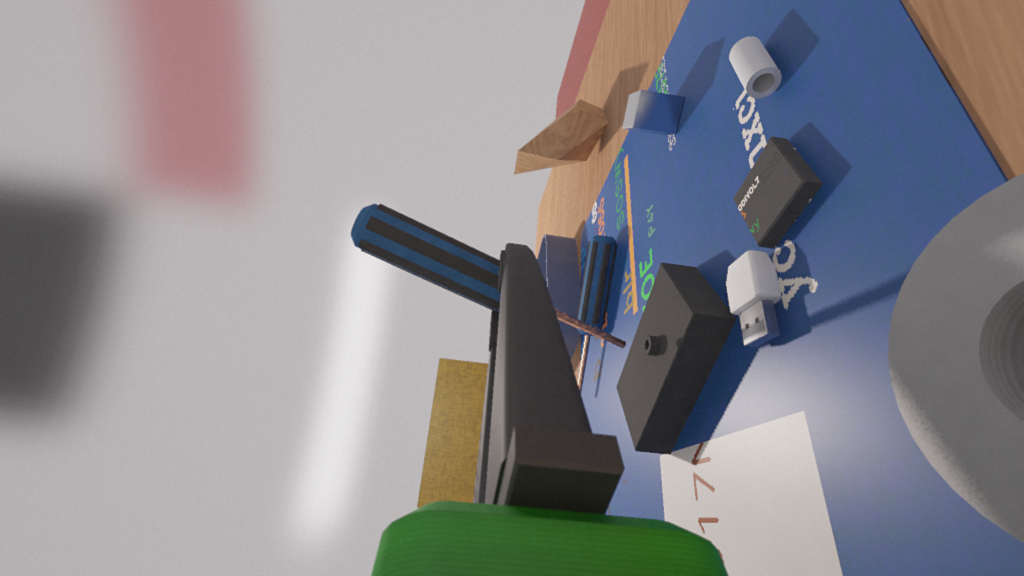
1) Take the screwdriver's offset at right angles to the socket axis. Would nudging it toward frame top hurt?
No
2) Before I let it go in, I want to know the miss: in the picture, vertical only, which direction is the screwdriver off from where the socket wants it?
Down
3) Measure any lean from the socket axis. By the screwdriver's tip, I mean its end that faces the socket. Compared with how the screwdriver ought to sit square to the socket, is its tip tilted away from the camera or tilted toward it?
Away from the camera
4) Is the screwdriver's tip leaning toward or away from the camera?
It's leaning away from the camera.
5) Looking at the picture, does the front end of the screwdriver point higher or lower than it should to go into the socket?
lower
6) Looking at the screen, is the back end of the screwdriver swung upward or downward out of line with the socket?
upward
